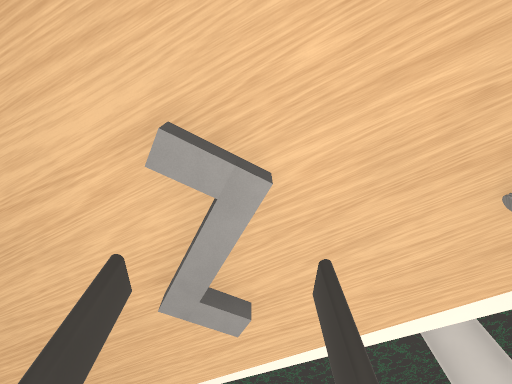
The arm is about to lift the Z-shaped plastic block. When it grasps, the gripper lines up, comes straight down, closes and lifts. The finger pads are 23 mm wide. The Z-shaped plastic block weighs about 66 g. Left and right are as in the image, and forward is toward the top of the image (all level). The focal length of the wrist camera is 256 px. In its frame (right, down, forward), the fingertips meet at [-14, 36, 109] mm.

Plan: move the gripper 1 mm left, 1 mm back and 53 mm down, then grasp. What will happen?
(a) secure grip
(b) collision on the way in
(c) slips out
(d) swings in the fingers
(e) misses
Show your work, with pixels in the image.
Open fingertips: [165, 210] and [295, 214]
Their height above the table: 6 mm
Way in: clear.
The fingers overlap it by 9 mm from their tips.
Width at the pads: 33 mm
Once gripped, the pads press on it head-on.
Weight: about 66 g
Center of mass: [209, 248], 30 mm horizontally from the middle of where it's gripped
The pads can hold that.
Answer: a

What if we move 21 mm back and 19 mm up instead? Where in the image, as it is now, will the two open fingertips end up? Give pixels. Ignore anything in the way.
[120, 348] and [319, 351]

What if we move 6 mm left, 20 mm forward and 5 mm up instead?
[94, 242] and [306, 247]
